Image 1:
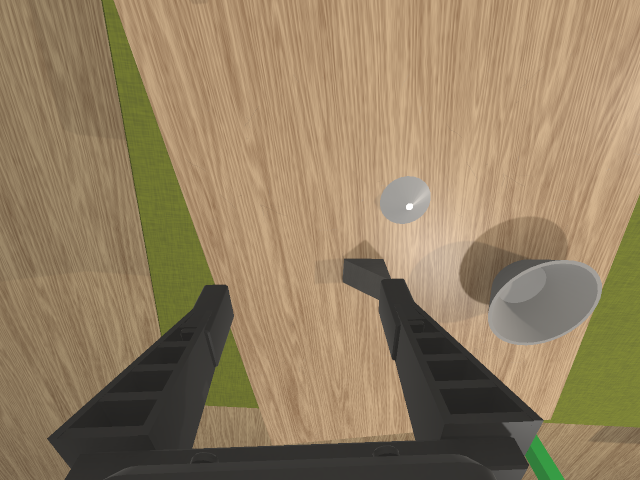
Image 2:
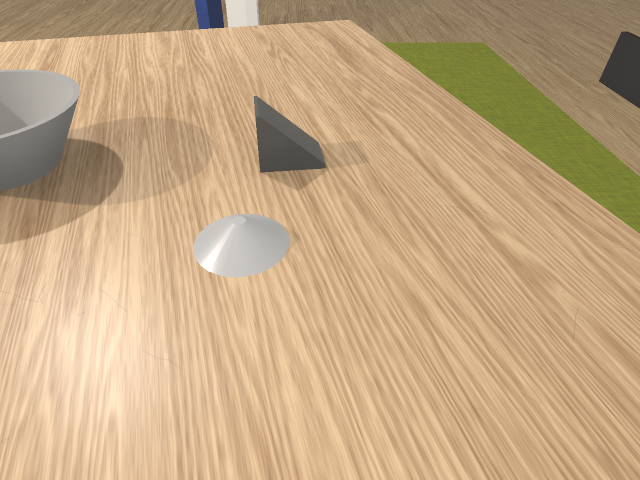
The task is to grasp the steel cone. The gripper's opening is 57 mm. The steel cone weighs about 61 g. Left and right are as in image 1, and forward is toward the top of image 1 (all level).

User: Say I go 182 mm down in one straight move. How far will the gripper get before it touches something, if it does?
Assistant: About 155 mm
